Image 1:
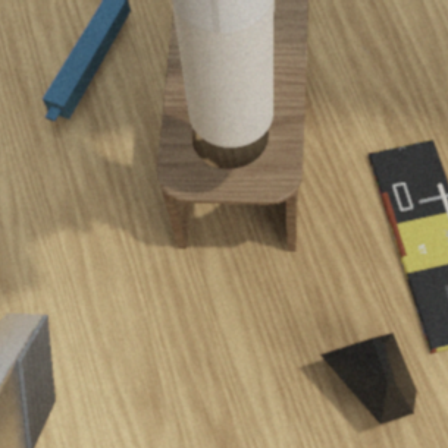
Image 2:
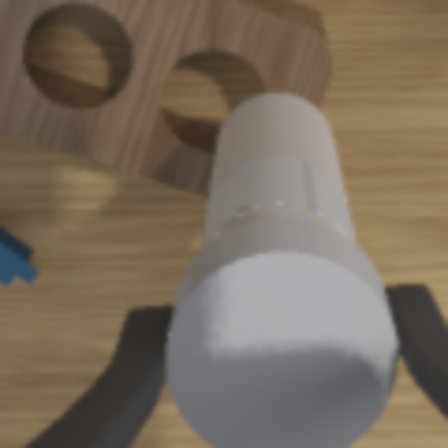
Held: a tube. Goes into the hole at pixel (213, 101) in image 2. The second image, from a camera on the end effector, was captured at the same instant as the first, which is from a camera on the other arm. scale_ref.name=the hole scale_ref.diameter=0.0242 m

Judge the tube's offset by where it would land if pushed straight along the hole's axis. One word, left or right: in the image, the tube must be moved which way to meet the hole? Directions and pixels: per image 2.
left

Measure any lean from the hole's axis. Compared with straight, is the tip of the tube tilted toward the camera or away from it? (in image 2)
The tip is tilted 2° away from the camera.
